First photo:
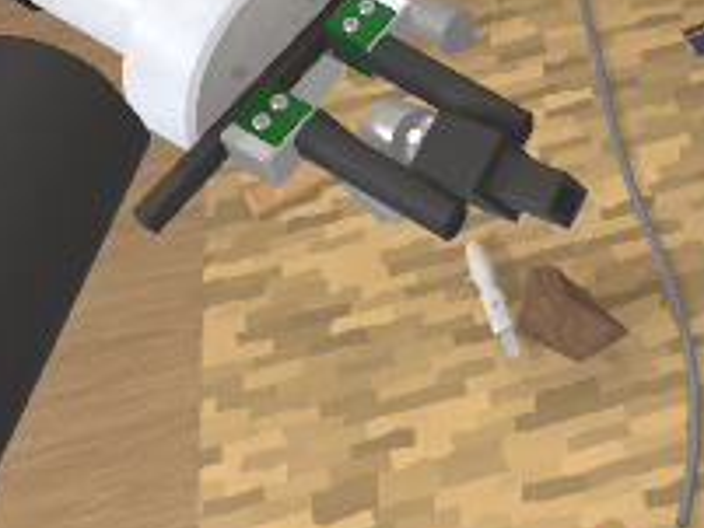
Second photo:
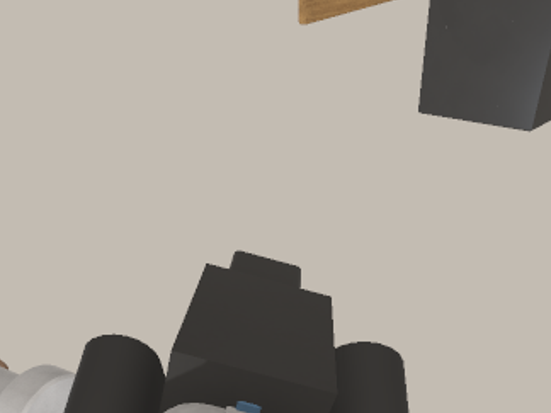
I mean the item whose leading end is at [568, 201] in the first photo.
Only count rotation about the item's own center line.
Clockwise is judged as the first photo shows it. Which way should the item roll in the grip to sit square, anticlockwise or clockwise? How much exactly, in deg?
Clockwise, 15.3°
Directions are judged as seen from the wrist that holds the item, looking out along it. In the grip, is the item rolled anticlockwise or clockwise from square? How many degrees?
Clockwise, 15.3°
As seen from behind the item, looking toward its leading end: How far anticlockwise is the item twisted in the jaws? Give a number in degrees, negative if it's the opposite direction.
-15.3
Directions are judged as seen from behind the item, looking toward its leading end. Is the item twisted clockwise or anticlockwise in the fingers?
Clockwise
